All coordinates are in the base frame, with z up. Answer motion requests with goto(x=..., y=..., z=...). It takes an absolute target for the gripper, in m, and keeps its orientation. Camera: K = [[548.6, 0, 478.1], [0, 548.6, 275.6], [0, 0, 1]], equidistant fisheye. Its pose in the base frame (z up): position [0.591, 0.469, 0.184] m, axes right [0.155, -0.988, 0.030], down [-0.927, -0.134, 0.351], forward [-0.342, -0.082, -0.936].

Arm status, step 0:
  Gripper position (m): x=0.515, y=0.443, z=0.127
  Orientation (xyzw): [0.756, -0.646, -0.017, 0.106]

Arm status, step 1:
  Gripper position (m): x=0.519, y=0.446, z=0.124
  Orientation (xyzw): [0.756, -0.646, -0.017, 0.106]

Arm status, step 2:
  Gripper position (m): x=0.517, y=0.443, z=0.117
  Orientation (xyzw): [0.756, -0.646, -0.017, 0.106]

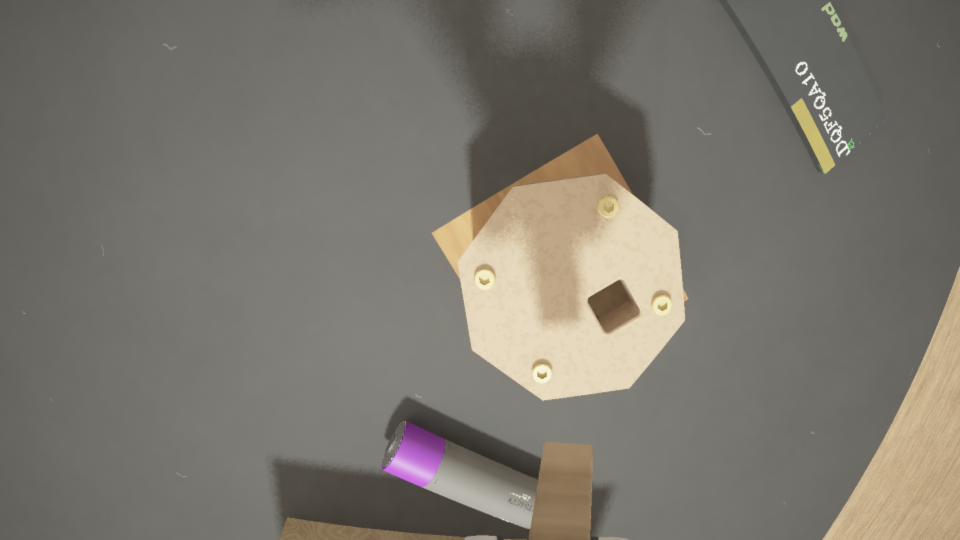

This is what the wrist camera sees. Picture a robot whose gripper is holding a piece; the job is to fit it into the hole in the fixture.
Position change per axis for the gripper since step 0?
x=0.002, y=0.000, z=-0.010

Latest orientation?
[0.756, -0.646, -0.017, 0.106]
